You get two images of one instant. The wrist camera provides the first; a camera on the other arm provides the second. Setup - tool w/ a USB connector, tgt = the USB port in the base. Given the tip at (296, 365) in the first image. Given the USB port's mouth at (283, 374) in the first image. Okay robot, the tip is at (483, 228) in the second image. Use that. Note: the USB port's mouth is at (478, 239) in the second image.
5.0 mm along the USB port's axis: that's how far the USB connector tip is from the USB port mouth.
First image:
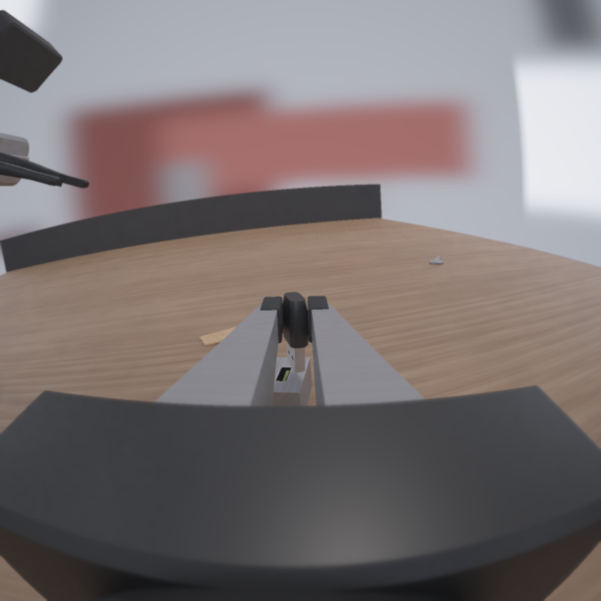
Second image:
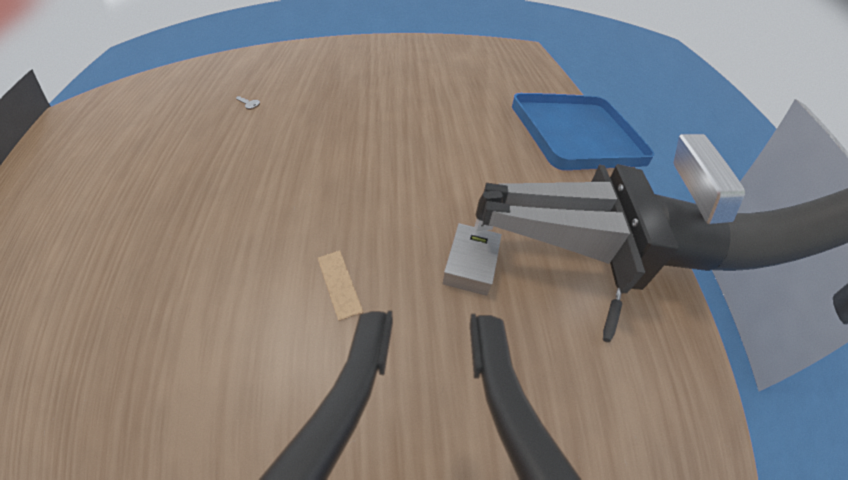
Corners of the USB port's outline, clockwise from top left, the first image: (281, 367), (291, 367), (286, 381), (275, 381)
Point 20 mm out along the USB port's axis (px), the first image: (279, 333)
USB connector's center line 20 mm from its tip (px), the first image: (295, 323)
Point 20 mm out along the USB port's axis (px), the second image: (484, 220)
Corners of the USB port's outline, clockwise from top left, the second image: (470, 234), (488, 238), (487, 244), (469, 239)
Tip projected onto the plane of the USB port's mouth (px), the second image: (482, 232)
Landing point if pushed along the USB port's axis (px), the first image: (297, 375)
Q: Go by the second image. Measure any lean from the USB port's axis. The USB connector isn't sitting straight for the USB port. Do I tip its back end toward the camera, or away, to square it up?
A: Toward
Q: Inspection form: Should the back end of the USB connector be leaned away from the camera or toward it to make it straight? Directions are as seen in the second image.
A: The back end should be leaned 4° toward the camera.
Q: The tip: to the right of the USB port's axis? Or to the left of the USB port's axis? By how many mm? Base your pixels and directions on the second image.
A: Right, 1 mm
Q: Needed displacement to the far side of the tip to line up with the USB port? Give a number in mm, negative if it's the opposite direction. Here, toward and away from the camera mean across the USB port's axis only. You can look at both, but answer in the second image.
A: -6
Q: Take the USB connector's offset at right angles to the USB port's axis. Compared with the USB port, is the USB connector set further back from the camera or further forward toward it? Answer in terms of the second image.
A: Further back
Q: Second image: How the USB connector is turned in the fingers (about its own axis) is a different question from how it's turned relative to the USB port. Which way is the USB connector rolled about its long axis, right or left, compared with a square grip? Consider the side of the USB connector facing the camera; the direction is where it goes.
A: Right
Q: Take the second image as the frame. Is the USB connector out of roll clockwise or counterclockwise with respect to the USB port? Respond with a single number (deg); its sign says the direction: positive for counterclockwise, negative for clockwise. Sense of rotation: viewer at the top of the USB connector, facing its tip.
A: +27
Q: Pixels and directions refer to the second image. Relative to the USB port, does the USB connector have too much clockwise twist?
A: No.
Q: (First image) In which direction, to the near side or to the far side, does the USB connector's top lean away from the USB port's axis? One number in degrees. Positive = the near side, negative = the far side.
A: +1
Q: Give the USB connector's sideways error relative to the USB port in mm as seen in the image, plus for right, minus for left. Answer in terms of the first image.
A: +6 mm
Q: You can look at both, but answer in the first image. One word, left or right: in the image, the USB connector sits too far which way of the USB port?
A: right
